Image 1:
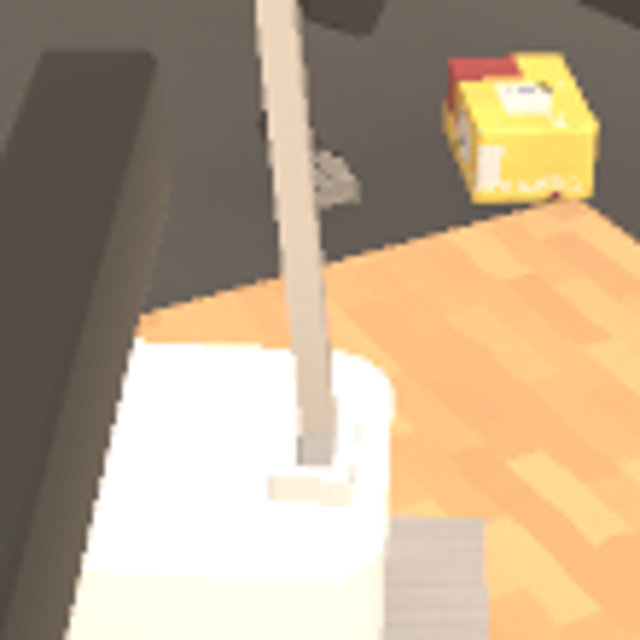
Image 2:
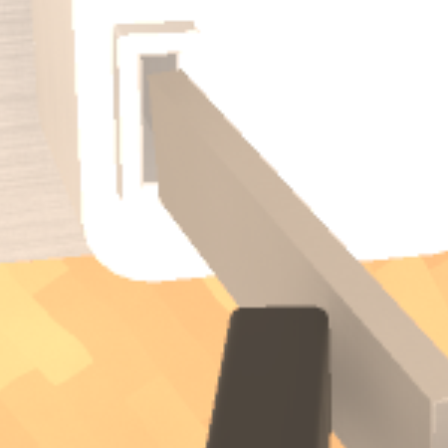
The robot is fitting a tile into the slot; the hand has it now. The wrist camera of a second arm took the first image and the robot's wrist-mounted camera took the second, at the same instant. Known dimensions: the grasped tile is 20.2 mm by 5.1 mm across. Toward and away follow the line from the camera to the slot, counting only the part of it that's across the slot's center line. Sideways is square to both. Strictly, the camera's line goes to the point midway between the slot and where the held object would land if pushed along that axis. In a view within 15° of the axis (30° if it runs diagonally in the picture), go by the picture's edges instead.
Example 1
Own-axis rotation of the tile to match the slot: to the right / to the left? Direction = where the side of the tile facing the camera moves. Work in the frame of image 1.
left
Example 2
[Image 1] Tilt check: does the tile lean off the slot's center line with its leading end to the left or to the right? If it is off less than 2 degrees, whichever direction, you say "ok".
right
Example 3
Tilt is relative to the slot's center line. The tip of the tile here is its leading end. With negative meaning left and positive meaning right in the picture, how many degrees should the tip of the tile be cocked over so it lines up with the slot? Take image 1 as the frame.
-6°
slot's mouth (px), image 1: (316, 426)
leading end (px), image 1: (316, 395)
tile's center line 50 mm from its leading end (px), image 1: (287, 108)
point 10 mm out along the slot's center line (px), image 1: (317, 373)
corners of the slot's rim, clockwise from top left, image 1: (303, 388), (337, 390), (330, 465), (294, 463)
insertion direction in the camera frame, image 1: [-0.05, 0.88, 0.48]
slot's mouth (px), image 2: (161, 122)
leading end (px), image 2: (169, 135)
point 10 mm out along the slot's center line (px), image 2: (175, 147)
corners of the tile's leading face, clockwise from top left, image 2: (147, 74), (181, 68), (190, 193), (158, 200)
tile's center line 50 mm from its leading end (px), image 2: (295, 287)
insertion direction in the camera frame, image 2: [-0.31, -0.52, 0.80]
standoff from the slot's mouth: 5.9 mm
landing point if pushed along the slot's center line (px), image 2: (161, 121)
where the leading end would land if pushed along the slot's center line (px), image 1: (316, 426)
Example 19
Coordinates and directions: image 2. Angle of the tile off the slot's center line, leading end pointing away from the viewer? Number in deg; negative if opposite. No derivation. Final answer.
-3
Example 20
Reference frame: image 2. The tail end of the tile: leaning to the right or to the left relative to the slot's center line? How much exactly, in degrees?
right, 5 degrees
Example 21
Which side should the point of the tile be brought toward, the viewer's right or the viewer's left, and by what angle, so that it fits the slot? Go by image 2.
The viewer's right, 5°
